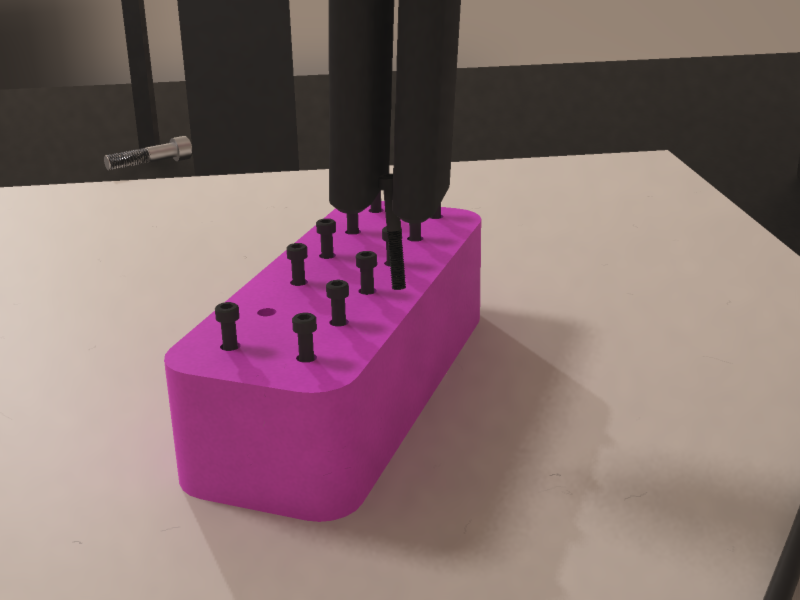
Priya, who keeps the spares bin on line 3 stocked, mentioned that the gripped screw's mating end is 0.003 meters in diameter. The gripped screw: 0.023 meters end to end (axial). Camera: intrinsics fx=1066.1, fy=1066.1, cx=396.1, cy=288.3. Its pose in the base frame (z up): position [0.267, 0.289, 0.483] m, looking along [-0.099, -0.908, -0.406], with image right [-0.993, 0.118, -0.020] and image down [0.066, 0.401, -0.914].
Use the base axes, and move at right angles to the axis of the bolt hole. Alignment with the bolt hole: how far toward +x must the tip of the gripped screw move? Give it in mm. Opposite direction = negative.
27.1

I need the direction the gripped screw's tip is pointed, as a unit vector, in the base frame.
[-0.04, 0.14, -0.99]

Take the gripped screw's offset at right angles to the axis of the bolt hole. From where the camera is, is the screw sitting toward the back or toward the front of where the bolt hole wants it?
front

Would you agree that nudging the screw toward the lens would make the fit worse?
Yes

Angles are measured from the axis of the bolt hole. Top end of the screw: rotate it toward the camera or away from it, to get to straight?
Toward

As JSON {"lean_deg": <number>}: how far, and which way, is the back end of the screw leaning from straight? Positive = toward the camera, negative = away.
{"lean_deg": -8}

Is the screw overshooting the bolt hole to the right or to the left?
right

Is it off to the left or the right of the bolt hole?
right

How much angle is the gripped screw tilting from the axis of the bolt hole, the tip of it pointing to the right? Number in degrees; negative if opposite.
3

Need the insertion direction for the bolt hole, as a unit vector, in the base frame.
[0.00, 0.00, -1.00]

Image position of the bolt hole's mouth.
(266,312)

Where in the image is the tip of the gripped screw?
(399,288)

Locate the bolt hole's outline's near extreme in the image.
(266,316)

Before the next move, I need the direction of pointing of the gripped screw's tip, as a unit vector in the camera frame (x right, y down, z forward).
[0.08, 0.96, 0.28]

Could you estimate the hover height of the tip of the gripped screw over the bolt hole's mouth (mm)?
8.5

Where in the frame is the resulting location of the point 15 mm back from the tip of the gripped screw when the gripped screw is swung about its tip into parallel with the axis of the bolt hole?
(397,218)

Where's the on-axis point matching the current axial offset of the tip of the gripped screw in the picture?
(263,275)

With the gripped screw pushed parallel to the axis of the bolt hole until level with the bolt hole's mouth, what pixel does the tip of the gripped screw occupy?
(399,325)
